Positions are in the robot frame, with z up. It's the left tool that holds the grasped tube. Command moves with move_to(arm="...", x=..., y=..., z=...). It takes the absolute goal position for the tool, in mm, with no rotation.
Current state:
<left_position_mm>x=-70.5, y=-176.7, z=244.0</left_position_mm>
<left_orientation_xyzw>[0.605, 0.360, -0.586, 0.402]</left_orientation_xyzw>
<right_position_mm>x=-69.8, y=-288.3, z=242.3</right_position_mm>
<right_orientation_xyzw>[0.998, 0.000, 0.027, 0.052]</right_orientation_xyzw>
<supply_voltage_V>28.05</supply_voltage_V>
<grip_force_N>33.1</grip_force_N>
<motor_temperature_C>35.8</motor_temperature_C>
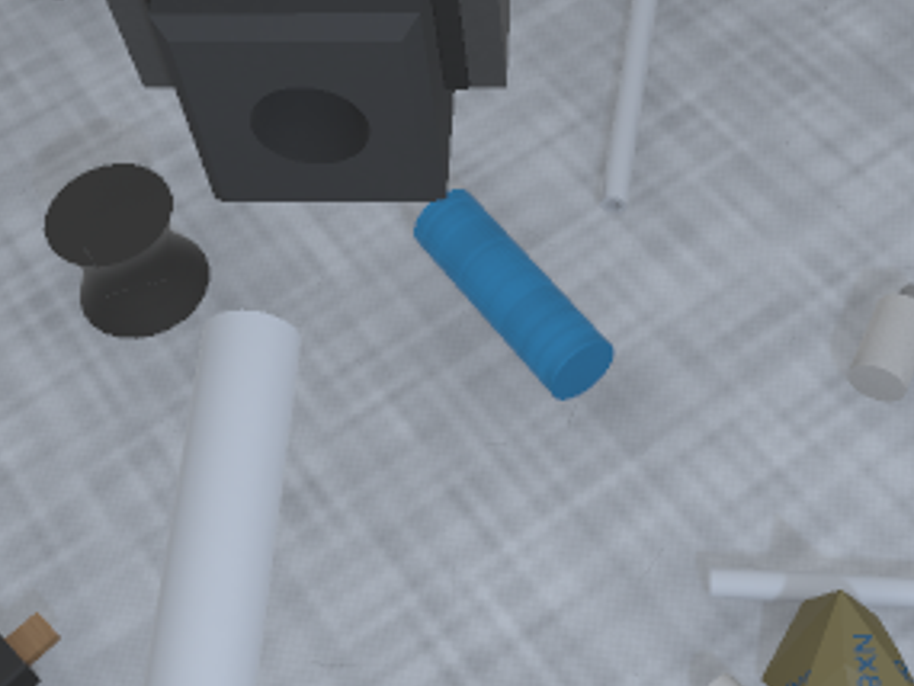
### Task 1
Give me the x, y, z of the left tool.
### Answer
x=-70.5, y=-176.7, z=244.0

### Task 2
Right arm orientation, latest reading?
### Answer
[0.998, 0.000, 0.027, 0.052]
